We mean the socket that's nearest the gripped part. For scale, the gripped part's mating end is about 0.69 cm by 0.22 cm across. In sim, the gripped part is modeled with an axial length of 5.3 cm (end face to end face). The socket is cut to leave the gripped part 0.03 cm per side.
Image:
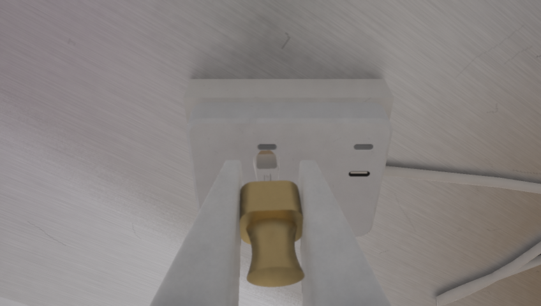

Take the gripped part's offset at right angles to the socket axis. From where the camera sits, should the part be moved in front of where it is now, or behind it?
behind
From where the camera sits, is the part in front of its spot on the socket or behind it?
in front
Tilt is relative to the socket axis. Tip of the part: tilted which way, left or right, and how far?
3.2° to the left
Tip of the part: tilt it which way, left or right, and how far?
3.2° to the right
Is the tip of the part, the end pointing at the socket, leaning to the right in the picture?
No
